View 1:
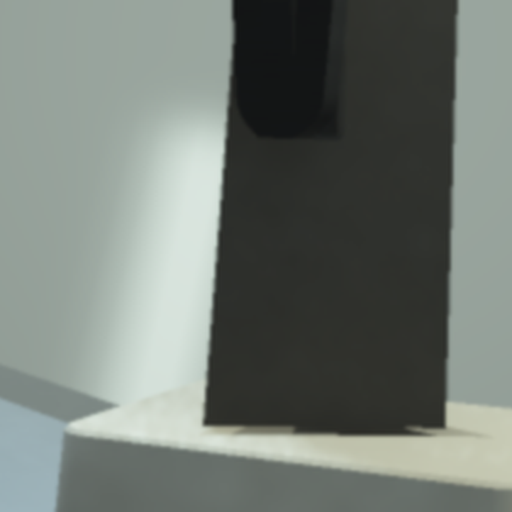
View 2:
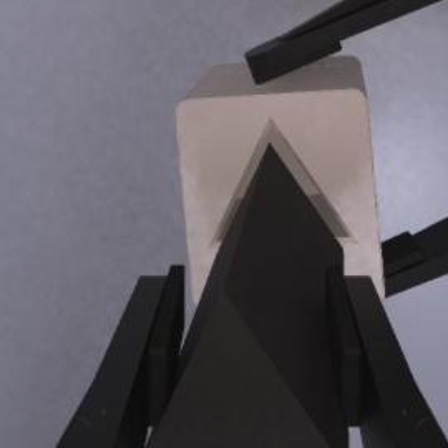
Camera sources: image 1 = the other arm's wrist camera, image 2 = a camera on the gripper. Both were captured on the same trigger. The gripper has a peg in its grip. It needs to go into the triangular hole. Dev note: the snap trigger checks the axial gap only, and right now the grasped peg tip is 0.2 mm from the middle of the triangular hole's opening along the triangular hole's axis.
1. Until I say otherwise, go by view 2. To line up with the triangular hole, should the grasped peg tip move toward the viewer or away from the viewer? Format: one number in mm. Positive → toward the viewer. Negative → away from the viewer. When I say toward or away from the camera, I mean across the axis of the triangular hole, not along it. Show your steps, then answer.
View 2: tip at [276, 214], triangular hole at [278, 203]
View 1: tip at [310, 413], triangular hole at [328, 418]
Let g be the gap along the axis, d the offset away from view 2's camera, and s the offset to the right in view 2
s ≈ 0.1 mm
In view 2 it looks 2.1 mm out along the axis: 0.41 g + 0.91 d = 2.1
In view 1 it looks 0.4 mm out along the axis: 0.98 g + 0.09 d - 0.15 s = 0.4
Solving: g = 0.2 mm, d = 2.2 mm
Answer: 2.2
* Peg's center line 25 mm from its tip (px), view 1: [323, 174]
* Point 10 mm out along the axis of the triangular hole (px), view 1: [334, 318]
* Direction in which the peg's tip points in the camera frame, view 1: [-0.06, 0.98, -0.20]
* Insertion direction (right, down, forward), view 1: [-0.06, 0.98, -0.20]
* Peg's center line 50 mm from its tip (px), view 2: [235, 410]
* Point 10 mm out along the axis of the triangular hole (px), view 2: [273, 227]
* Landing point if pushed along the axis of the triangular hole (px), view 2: [276, 214]
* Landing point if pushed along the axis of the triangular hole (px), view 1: [310, 415]
